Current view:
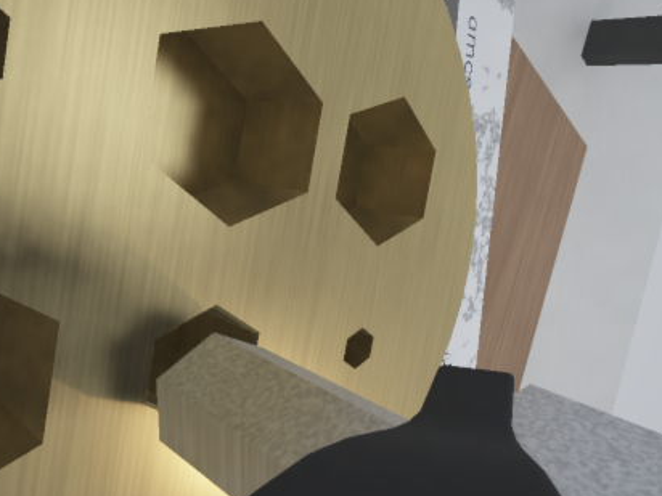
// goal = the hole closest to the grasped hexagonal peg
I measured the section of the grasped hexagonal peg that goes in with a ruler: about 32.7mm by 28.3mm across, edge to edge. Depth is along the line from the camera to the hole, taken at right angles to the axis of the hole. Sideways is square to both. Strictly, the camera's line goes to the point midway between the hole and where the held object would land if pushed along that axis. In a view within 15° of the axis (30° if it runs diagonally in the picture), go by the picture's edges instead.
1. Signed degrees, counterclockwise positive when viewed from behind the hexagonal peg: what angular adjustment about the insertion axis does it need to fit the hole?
-11
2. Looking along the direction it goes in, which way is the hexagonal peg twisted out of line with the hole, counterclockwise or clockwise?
It's twisted 11° counterclockwise out of line.
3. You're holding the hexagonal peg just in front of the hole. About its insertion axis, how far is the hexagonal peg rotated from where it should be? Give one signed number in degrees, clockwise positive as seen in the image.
-11°
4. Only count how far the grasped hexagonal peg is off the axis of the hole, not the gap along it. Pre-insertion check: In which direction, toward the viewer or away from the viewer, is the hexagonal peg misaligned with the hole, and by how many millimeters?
Toward the viewer, 3.7 mm
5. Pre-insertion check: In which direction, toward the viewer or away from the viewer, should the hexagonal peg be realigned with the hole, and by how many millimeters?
Away from the viewer, 3.7 mm
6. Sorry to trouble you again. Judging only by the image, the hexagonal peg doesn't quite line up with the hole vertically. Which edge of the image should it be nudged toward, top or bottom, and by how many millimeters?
Top, 4.6 mm
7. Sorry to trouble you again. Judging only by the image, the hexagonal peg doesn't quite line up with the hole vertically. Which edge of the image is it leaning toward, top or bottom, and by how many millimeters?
Bottom, 4.6 mm
